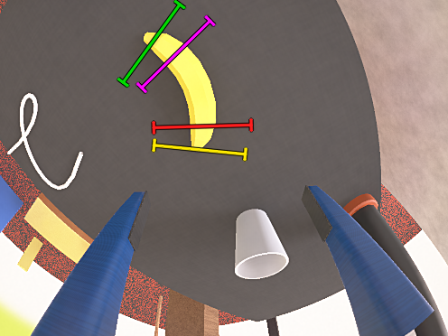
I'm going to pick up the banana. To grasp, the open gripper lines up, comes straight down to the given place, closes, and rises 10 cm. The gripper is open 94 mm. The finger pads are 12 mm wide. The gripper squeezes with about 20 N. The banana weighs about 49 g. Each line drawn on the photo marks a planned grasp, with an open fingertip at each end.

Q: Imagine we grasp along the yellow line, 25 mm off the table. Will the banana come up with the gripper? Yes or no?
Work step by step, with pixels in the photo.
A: Open fingertips: (154, 145) and (245, 154)
Way in: clear.
Between the pads: nothing. They close 7 mm short of it.
Answer: No
